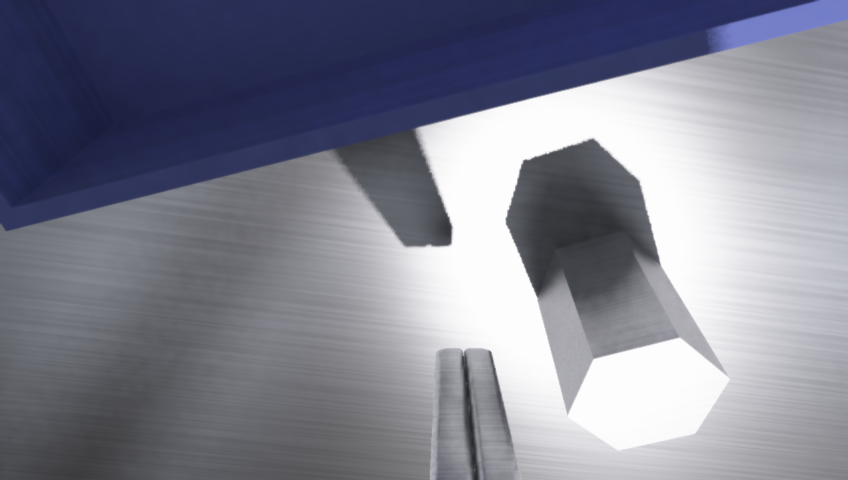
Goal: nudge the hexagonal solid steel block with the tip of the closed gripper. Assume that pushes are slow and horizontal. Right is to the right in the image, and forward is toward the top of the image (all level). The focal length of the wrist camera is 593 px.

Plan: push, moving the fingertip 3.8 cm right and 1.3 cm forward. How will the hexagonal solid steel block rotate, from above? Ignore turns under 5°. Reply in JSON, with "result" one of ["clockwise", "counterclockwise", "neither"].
{"result": "clockwise"}

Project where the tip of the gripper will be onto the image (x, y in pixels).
[624, 316]

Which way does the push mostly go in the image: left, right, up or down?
right
